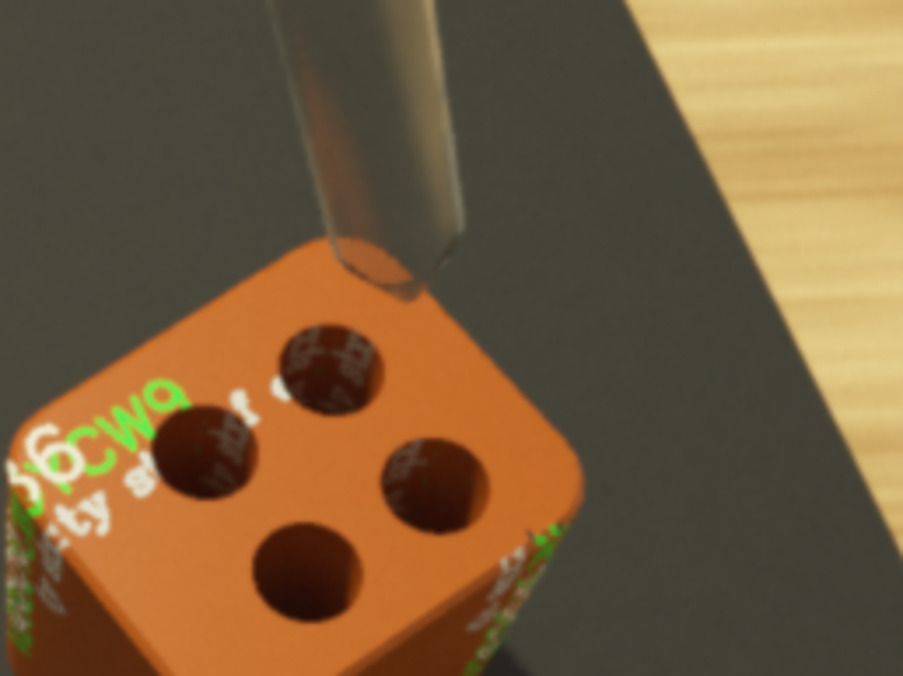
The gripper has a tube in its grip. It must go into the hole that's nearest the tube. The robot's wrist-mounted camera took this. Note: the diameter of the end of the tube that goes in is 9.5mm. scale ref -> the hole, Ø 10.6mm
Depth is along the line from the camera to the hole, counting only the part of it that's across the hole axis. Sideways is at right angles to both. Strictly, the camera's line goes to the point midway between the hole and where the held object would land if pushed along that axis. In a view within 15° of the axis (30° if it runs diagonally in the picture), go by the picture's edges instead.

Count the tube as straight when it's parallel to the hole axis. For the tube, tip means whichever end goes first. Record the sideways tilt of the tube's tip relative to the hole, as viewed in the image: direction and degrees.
Right, 16°
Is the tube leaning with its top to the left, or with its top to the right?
Top to the left
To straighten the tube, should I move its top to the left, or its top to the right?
Top to the right
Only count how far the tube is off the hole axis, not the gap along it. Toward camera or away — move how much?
4.1 mm toward the camera.
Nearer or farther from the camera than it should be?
farther
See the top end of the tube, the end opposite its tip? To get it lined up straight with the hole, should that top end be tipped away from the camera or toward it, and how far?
Away from the camera, 7 degrees.
